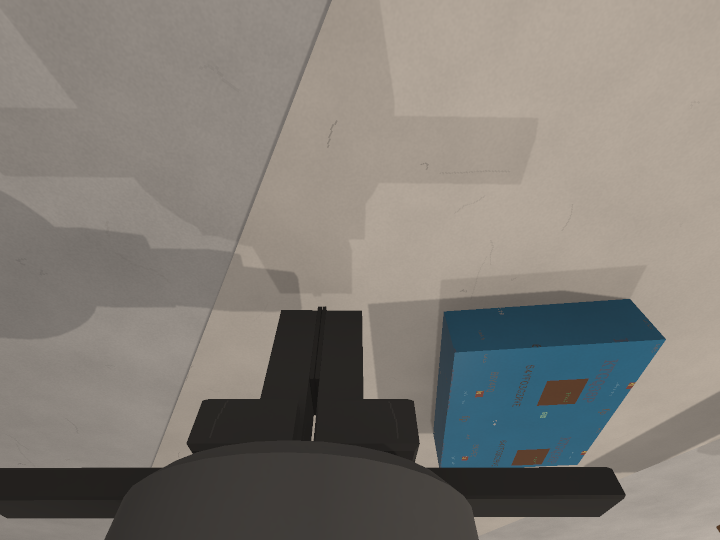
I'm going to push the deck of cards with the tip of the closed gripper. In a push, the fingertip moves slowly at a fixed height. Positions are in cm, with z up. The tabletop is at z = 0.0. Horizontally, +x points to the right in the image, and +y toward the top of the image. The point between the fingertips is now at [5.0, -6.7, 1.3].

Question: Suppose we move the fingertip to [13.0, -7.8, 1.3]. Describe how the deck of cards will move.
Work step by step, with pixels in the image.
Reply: The push goes from [323, 325] to [554, 347].
In the image, it goes mostly right.
The center of mass is at [519, 398]. Projected to the push's height, it's at [522, 405].
The push's line passes above the center of mass.
Pushing right, above the center of mass, turns it clockwise.
Answer: It slides, and turns clockwise by about 40° (seen from above).

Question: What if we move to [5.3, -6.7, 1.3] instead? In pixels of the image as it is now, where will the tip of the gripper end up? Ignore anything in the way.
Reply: [332, 325]

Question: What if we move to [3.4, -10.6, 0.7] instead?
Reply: [292, 380]
